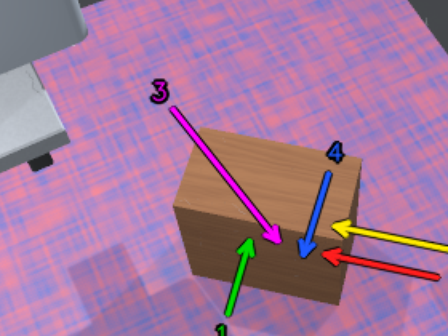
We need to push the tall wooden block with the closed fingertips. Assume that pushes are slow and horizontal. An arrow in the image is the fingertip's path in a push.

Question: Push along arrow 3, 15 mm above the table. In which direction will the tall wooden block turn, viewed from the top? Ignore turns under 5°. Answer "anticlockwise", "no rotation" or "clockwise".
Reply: anticlockwise
